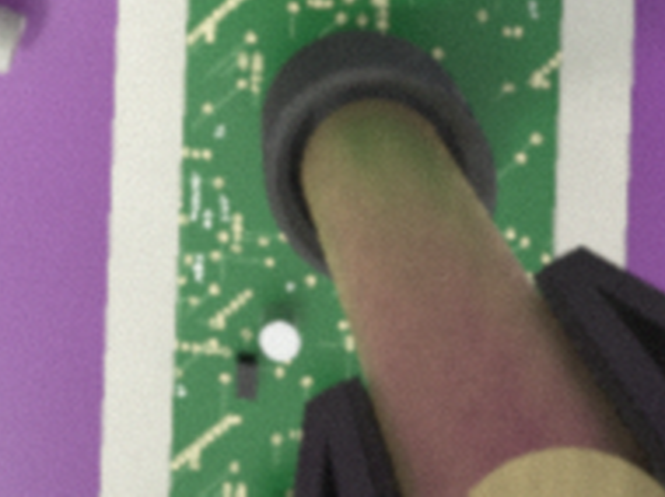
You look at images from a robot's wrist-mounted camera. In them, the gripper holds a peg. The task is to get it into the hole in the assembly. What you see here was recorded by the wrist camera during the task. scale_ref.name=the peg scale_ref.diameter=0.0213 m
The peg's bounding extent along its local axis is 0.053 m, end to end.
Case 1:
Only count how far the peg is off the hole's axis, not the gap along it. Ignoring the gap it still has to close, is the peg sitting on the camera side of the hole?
Yes

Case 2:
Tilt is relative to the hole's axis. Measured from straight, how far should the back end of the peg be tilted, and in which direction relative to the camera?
2.0°, toward the camera

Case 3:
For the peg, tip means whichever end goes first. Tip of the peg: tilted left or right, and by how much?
Left by 5.7°

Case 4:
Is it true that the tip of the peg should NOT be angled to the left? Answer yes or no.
yes

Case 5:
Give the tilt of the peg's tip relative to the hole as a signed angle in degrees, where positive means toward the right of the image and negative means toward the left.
-5.7°
